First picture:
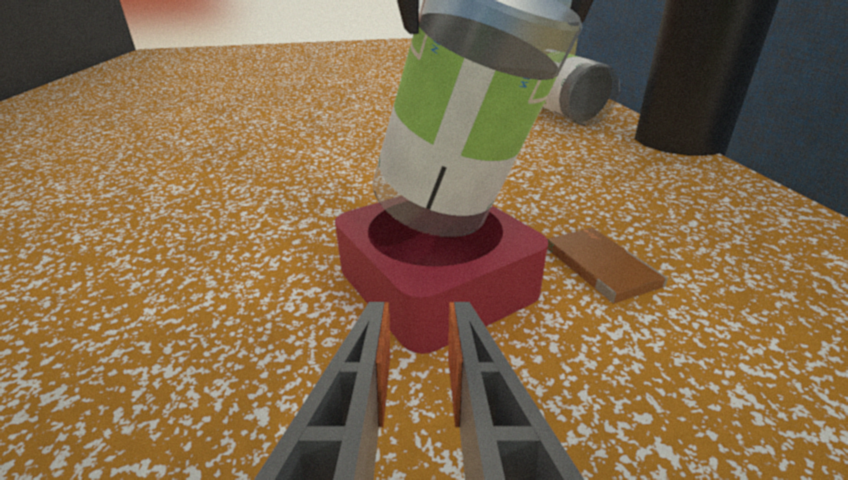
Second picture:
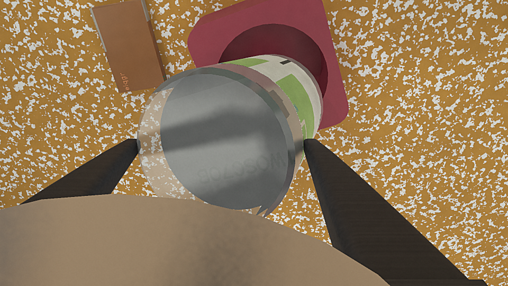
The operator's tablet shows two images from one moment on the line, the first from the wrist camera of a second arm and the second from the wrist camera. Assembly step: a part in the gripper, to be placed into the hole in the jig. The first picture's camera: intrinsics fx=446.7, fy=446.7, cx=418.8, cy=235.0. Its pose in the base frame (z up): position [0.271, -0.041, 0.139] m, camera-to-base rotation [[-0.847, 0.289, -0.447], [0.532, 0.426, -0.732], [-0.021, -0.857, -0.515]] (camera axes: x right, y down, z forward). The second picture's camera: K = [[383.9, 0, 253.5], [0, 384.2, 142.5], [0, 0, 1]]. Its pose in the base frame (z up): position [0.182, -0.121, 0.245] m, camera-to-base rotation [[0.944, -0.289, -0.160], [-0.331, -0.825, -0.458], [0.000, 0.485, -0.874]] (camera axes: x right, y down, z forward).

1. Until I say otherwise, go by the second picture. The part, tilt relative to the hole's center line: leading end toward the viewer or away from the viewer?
away

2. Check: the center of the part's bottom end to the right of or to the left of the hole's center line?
left

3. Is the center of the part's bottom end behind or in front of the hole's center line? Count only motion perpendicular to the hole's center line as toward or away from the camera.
behind

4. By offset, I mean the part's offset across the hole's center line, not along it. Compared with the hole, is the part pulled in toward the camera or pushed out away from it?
Pushed out
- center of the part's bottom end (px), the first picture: (429, 199)
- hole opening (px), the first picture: (435, 227)
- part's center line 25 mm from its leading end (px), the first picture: (445, 156)
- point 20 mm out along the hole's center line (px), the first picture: (434, 190)
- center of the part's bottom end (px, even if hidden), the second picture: (272, 105)
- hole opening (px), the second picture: (271, 81)
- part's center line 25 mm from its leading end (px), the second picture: (261, 114)
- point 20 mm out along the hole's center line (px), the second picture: (273, 93)
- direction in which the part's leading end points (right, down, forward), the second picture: [0.27, -0.26, 0.93]
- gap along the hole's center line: 10.2 mm
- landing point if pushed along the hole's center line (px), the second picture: (271, 99)
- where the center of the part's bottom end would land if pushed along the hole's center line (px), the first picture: (429, 217)

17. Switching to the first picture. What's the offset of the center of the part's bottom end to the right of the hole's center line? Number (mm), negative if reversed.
-2.8

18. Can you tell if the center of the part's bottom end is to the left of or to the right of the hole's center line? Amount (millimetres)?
2.8 mm left
